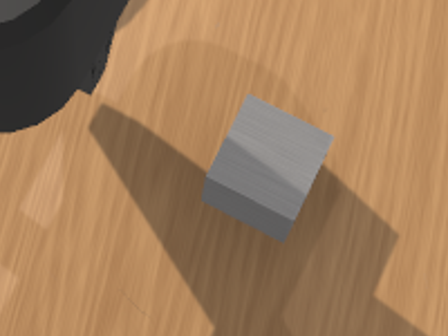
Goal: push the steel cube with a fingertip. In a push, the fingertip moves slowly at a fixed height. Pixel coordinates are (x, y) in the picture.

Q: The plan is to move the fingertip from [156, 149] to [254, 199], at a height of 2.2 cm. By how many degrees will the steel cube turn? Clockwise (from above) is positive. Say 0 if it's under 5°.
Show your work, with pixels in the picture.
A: In the picture, it goes mostly right.
The center of mass is at [266, 169]. Projected to the push's height, it's at [269, 160].
The push's line passes below the center of mass.
Pushing right, below the center of mass, turns it counterclockwise.
Answer: -42
